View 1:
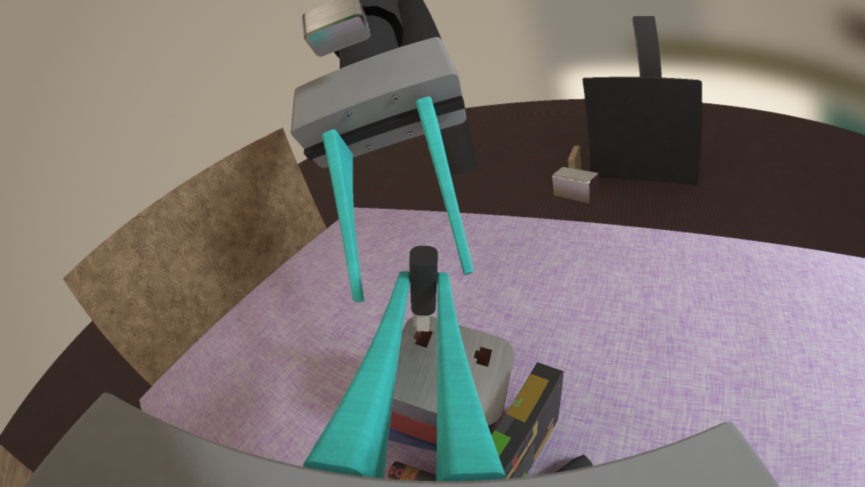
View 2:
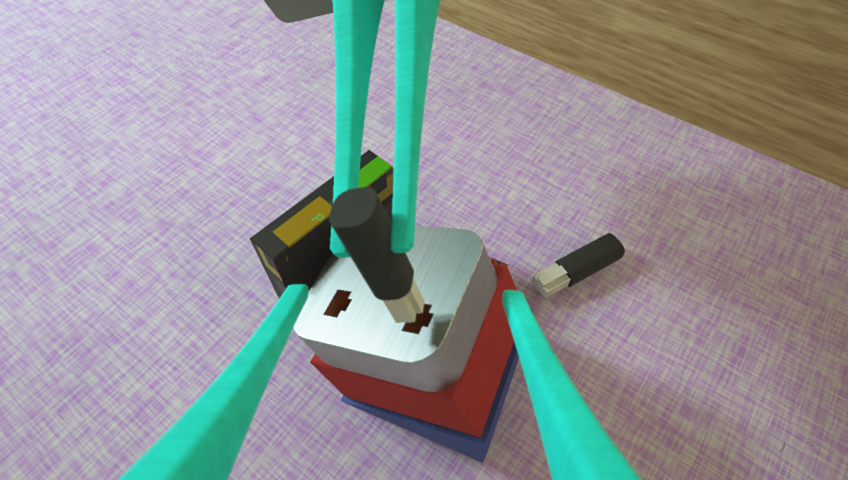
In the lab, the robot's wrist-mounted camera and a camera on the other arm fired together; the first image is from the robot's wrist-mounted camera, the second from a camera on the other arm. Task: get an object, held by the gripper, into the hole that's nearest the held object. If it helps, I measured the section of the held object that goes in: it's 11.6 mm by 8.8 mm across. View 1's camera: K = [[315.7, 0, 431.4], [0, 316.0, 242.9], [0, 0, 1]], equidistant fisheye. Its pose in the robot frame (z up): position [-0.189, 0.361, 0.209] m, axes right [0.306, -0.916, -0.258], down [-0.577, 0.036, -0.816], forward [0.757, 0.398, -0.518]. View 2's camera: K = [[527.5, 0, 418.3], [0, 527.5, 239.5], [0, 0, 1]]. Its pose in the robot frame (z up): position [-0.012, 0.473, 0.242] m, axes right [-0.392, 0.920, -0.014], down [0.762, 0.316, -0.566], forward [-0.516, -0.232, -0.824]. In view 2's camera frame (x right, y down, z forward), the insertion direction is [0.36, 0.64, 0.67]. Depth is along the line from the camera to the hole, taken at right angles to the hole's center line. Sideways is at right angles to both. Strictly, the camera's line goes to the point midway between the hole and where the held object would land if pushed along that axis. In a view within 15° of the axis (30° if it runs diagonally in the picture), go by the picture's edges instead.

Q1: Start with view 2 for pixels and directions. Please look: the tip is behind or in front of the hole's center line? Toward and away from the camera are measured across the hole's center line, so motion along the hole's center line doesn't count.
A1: In front
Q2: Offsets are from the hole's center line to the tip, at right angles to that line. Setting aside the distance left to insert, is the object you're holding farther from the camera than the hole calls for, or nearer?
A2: Nearer
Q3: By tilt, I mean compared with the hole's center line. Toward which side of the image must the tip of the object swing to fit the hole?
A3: Right
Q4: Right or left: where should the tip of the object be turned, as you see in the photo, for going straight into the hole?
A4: right
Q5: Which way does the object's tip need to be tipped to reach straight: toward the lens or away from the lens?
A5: Toward the lens, by 4°.
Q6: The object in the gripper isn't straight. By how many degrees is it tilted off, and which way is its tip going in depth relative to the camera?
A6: 4°, tip away from the camera
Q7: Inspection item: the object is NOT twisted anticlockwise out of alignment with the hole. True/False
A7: False
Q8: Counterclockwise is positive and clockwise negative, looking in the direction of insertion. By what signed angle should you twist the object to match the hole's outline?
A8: -17°
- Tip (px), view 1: (423, 323)
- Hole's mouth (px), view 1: (424, 337)
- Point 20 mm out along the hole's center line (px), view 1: (427, 317)
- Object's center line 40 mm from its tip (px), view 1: (423, 271)
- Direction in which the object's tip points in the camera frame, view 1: [-0.02, 0.79, 0.61]
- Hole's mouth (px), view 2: (416, 317)
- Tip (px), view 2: (408, 307)
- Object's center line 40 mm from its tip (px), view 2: (365, 230)
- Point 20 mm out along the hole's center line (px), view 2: (394, 284)
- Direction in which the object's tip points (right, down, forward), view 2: [0.28, 0.63, 0.72]
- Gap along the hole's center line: 10.4 mm
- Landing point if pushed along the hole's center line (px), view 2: (419, 324)
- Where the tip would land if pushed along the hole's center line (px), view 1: (421, 333)
